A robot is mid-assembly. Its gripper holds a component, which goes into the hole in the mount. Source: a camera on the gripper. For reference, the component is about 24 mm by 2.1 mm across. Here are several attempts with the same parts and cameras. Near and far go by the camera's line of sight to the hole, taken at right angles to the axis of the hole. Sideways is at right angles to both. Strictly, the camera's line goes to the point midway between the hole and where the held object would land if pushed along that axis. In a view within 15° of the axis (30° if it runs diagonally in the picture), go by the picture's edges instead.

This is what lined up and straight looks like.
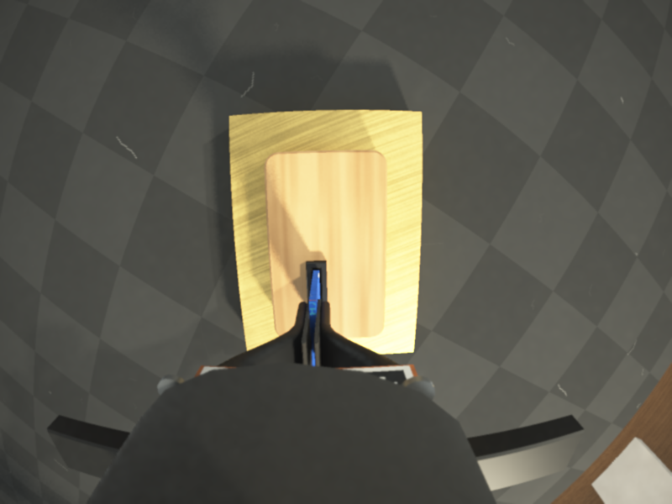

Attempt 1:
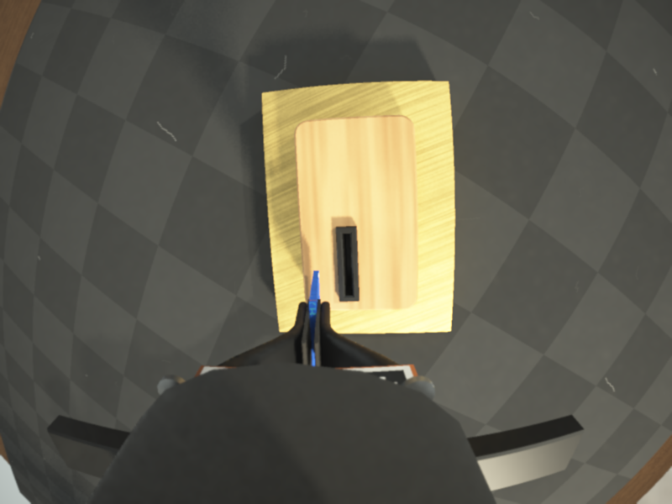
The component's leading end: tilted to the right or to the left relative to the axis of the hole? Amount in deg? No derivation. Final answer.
Left, 8 degrees
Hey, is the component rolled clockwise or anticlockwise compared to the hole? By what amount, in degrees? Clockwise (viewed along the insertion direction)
Clockwise, 2 degrees
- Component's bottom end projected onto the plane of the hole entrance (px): [318, 297]

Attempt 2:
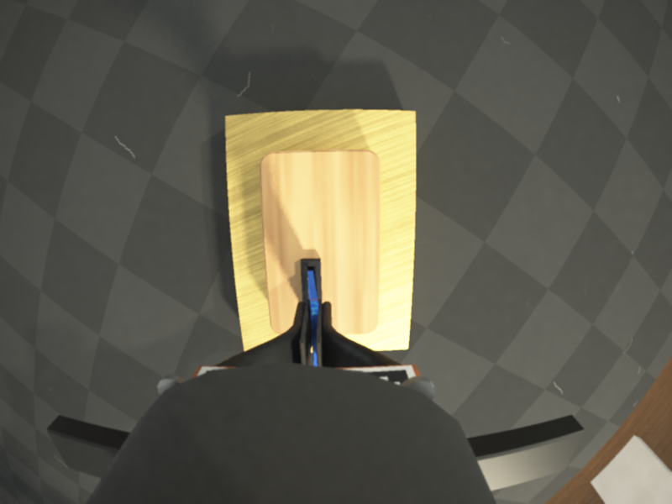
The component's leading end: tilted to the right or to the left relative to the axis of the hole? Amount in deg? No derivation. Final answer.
Left, 5 degrees
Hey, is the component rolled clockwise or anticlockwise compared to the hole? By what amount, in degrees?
0 degrees
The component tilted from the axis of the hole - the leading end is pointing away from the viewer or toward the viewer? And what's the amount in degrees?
Away, 1 degree
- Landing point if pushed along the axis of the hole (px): [311, 297]

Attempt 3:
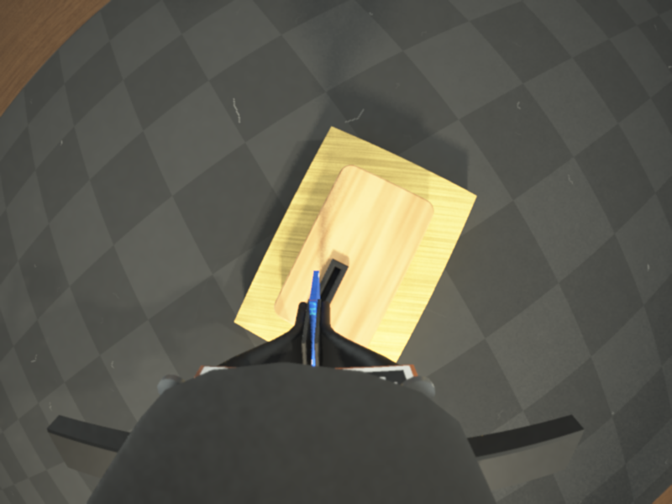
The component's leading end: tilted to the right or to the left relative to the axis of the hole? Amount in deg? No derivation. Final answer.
Left, 6 degrees
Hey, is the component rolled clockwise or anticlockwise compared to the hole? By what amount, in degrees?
Anticlockwise, 27 degrees
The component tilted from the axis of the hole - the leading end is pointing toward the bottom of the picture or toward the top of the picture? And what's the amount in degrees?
Up, 16 degrees
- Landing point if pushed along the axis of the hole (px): [321, 296]
